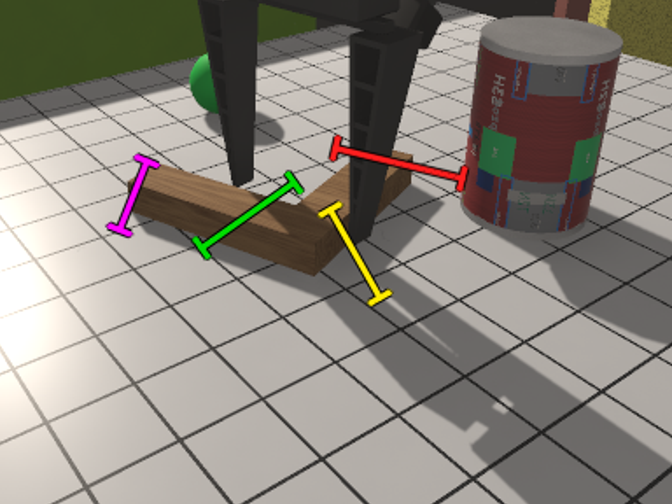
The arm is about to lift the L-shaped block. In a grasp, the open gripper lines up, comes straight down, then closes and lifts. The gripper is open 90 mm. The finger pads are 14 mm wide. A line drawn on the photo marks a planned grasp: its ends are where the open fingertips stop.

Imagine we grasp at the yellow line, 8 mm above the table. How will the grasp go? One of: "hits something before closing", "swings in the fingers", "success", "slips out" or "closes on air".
hits something before closing
